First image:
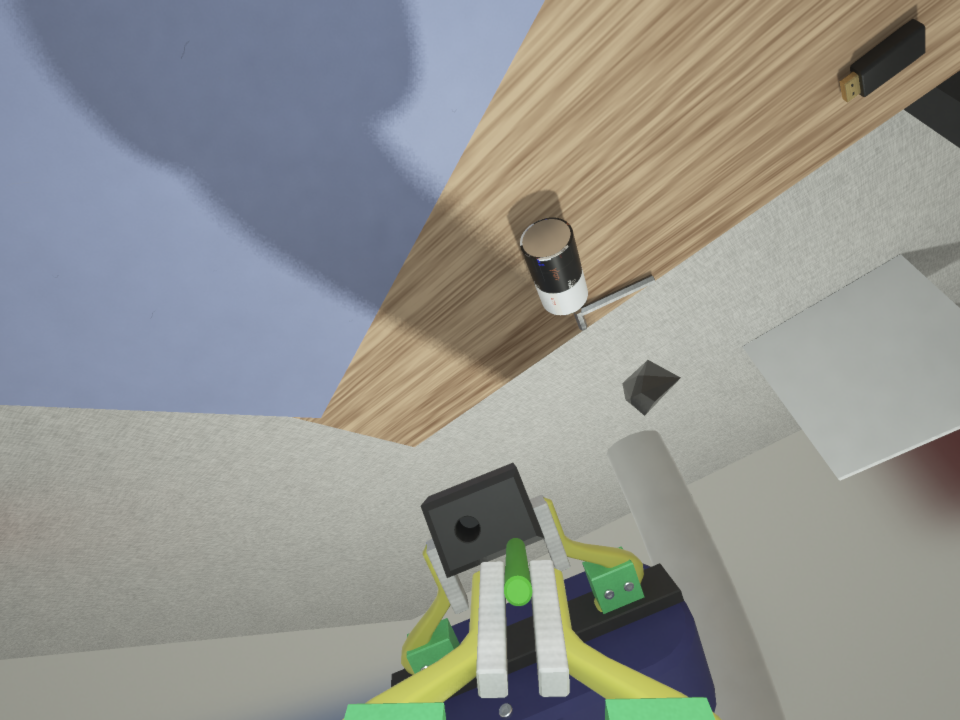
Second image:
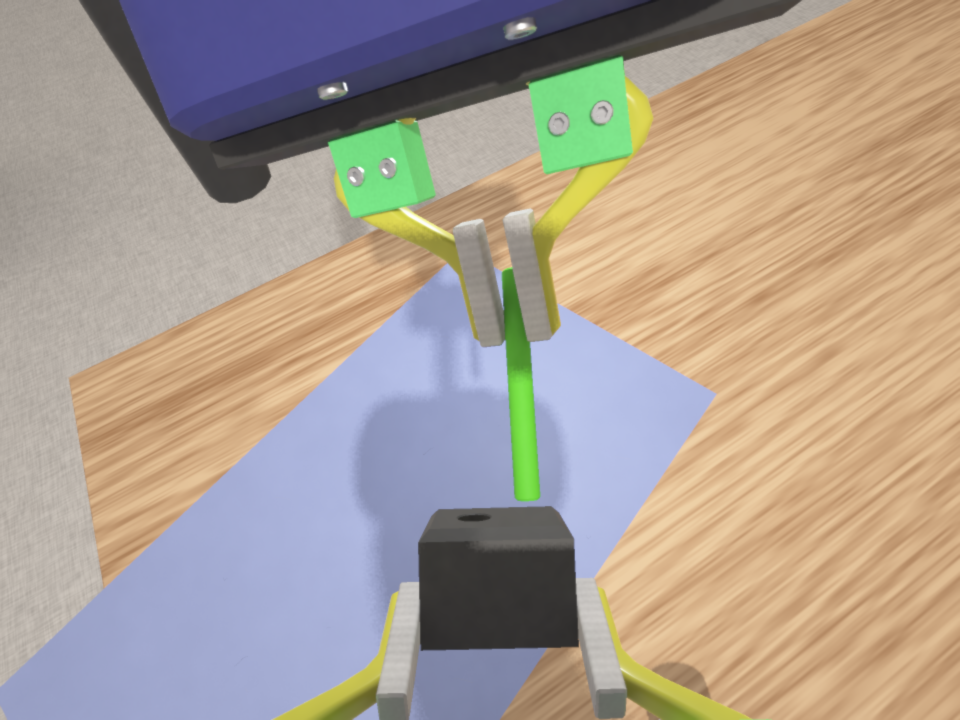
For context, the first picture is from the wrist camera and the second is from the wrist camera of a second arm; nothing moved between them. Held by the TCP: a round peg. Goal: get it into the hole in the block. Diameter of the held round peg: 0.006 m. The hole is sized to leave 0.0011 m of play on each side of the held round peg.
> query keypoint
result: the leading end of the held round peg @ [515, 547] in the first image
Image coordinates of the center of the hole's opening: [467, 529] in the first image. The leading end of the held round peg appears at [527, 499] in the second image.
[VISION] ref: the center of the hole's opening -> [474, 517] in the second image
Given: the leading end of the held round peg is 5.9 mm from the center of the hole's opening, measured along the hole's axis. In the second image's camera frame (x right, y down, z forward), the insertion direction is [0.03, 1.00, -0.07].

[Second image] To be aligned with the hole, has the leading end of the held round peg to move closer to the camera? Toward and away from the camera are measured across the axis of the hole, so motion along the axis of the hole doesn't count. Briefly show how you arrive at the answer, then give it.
Leading end at [527, 499], hole at [474, 517]
Gap along the axis ≈ 5.9 mm
Pushed straight in, it lands at [528, 525]
Its miss has a component of 9.9 px closer to the camera
Scale that way ≈ 1.03 px/mm
Offset = 9.9 / 1.03 = 9.6 mm
Answer: no
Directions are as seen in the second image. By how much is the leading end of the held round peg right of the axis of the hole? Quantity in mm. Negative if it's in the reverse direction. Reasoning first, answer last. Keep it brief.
Leading end at [527, 499], hole at [474, 517]
Gap along the axis ≈ 5.9 mm
Pushed straight in, it lands at [528, 525]
Its miss has a component of 54.1 px right
Scale that way ≈ 4.17 px/mm
Offset = 54.1 / 4.17 = 13.0 mm
Answer: +13.0
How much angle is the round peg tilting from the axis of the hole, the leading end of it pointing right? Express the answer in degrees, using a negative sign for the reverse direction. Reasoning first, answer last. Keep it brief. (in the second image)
Leading end at [527, 499]
50 mm back along its center line: [514, 290]
If it were straight, that would be at [519, 286]
The difference has a component of 4.4 px left
At about 4.14 px/mm, that's 4.4 / 4.14 = 1.1 mm
Its tail end leans asin(1.1 / 50) = 1° that way, so its leading end points right
Answer: +1
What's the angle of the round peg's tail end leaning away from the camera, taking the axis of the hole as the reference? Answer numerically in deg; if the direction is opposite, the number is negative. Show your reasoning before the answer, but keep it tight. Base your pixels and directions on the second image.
If it were straight, the round peg would be seen about 79° from end-on
It's seen about 83° from end-on
Its tail end leans 83 - 79 = 4° farther from the camera, so its leading end points closer to the camera
Answer: +4
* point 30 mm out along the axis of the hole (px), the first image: [463, 551]
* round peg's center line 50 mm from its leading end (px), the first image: [517, 585]
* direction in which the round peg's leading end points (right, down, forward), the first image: [0.06, 0.20, 0.98]
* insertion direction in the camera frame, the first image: [0.01, 0.13, 0.99]
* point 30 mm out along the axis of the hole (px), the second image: [470, 396]
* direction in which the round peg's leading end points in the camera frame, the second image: [0.05, 0.99, -0.15]
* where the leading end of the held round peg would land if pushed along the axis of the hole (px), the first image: [514, 543]
